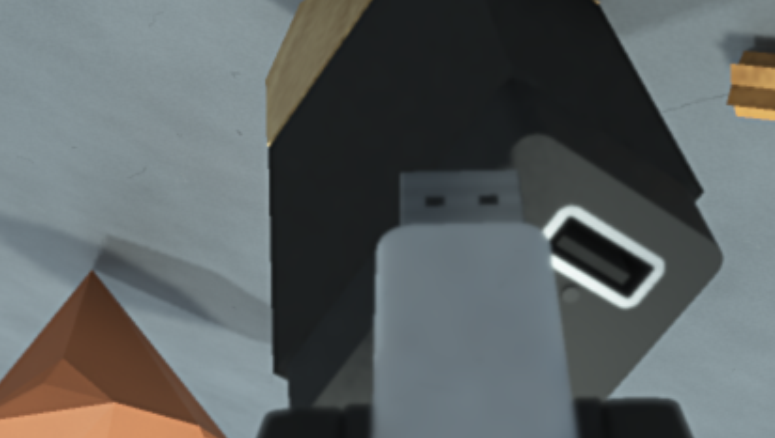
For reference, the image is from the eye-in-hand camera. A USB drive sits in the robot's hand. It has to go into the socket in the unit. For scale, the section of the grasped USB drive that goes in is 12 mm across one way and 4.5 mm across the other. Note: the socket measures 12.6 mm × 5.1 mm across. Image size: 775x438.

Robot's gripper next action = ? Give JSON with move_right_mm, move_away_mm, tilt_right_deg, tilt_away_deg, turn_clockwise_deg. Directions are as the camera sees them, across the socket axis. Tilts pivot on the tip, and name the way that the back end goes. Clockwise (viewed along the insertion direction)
{"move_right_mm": 11.7, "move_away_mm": 15.1, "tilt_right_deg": 6, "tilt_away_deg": -3, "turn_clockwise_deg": 37}

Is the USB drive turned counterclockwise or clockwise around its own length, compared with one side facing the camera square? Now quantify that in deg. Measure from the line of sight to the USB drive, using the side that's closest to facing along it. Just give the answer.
2° clockwise
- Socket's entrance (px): [599, 257]
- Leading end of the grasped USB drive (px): [460, 189]
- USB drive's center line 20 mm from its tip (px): [467, 306]
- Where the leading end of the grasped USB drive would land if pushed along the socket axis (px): [457, 176]
